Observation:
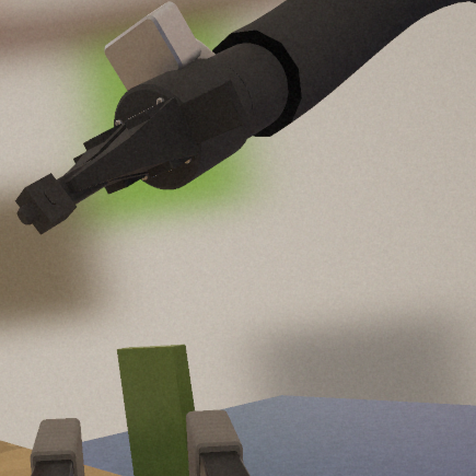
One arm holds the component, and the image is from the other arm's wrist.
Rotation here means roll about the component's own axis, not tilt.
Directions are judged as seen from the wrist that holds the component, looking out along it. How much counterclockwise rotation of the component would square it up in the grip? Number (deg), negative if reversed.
16

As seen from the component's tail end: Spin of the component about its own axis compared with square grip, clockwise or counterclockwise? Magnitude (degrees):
Clockwise, 16°

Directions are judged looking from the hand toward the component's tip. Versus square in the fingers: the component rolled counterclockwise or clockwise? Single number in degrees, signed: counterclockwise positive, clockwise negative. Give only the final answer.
-16
